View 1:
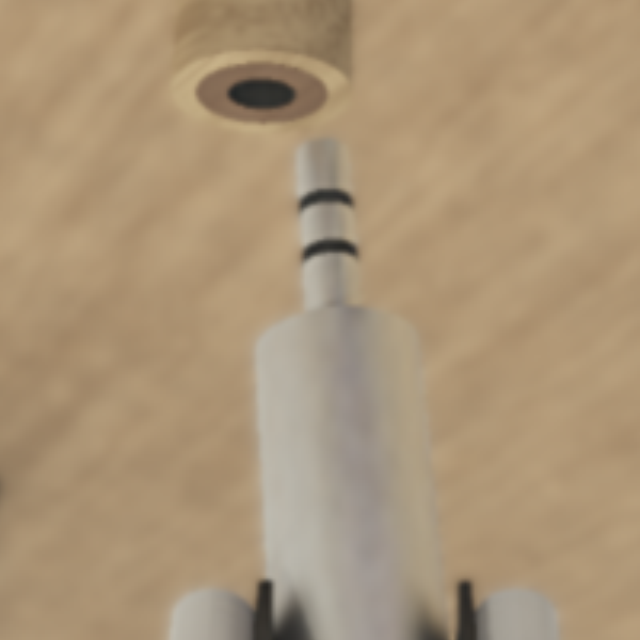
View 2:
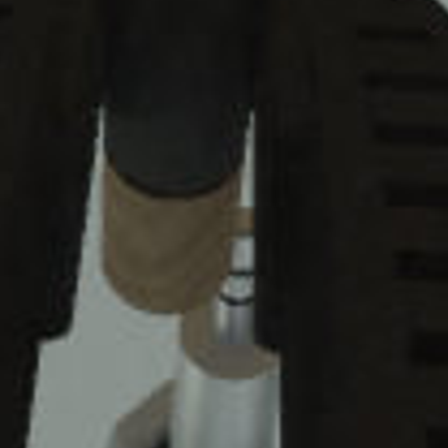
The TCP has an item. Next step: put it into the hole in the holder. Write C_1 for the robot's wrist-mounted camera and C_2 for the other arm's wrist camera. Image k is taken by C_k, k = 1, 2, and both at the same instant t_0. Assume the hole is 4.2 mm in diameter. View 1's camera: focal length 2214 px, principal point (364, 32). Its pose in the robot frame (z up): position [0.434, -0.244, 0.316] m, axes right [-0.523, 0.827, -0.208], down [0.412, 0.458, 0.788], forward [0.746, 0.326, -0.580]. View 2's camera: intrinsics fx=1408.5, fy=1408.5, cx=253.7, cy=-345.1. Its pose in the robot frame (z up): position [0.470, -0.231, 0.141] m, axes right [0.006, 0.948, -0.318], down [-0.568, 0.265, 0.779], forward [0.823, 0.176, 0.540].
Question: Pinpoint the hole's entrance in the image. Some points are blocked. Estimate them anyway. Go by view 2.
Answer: (167, 252)
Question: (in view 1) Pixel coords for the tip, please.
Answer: (321, 146)
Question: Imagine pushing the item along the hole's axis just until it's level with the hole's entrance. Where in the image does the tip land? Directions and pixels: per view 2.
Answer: (244, 215)
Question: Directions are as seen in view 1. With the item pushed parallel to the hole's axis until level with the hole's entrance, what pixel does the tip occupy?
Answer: (321, 141)
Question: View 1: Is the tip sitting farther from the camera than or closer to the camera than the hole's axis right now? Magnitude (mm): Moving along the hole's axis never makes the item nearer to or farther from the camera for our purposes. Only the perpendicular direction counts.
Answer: 6.3 mm farther
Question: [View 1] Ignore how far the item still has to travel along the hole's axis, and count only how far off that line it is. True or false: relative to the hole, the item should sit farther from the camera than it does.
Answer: False
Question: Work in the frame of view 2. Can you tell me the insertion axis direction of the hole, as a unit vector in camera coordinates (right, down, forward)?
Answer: [0.08, -0.82, -0.57]
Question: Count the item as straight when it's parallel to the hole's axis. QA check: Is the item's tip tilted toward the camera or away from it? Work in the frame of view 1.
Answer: The tip is tilted 7° away from the camera.
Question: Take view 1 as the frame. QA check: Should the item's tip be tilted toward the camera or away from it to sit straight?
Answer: The tip should be tilted 7° toward the camera.
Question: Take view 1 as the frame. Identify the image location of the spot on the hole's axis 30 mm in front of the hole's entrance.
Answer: (249, 595)
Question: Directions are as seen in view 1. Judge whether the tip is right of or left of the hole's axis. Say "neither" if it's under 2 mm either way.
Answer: Right
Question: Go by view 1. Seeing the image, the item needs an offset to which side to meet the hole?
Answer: The left
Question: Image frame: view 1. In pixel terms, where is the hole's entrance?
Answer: (261, 93)
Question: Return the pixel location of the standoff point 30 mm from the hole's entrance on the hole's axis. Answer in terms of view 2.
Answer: (153, 437)
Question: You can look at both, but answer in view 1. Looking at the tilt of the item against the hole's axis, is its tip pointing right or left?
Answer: Left
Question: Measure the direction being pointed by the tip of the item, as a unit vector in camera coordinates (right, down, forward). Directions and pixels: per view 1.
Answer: [-0.08, -0.81, 0.58]
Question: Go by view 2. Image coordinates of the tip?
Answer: (244, 217)
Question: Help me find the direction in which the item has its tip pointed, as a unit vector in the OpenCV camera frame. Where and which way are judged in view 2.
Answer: [0.07, -0.89, -0.44]
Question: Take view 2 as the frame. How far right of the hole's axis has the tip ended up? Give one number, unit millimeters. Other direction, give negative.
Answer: 6.1
